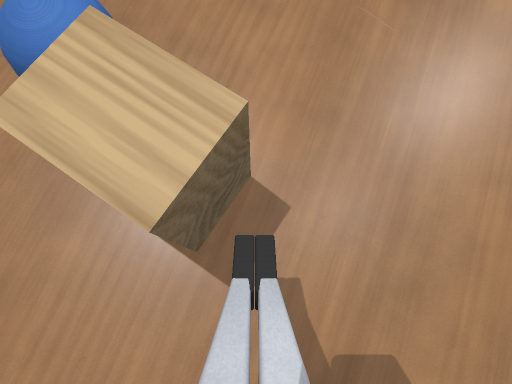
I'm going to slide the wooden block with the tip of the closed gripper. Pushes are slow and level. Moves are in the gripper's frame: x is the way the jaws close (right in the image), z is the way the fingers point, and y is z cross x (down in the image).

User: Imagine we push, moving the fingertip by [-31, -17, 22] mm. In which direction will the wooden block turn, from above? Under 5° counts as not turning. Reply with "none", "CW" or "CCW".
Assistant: none

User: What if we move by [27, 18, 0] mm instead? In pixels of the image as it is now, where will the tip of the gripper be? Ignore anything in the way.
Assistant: [326, 277]

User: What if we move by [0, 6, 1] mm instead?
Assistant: [254, 255]

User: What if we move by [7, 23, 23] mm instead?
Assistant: [270, 243]

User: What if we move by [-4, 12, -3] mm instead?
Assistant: [243, 273]
